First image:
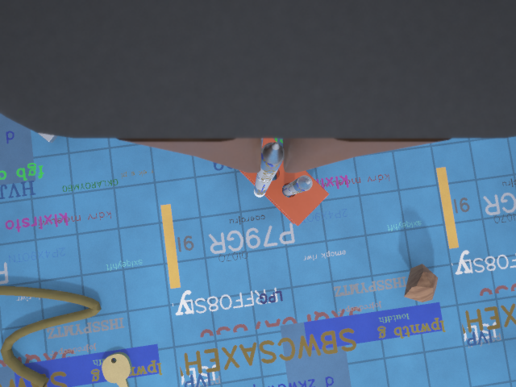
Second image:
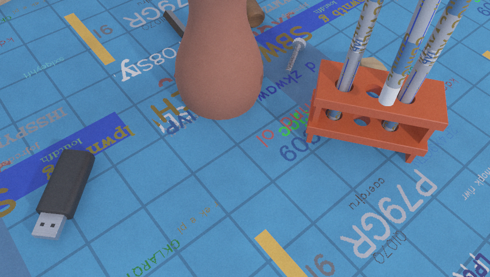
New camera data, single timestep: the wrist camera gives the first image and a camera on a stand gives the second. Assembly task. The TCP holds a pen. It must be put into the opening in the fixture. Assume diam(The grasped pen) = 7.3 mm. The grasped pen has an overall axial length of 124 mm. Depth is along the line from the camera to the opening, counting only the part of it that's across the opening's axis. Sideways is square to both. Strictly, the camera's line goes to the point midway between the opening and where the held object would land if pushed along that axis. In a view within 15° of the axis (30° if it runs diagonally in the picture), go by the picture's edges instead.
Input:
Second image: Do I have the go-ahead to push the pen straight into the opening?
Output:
Not yet. Swing the pen's upper end 2° right and 3° towards the camera, pivoting on its leading end. Shift the pen 7.0 mm left and 13.7 mm away from the camera. Then guide it straight in.
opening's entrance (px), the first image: [272, 173]
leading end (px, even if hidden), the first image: [259, 191]
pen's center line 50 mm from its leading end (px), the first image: [263, 180]
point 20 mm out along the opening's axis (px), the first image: [274, 169]
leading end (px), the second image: [385, 102]
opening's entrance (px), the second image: [374, 90]
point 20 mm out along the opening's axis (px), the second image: [387, 63]
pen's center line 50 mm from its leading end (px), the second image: [425, 11]
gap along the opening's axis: 9.2 mm
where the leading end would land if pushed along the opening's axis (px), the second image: [379, 114]
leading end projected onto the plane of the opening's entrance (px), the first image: [259, 192]
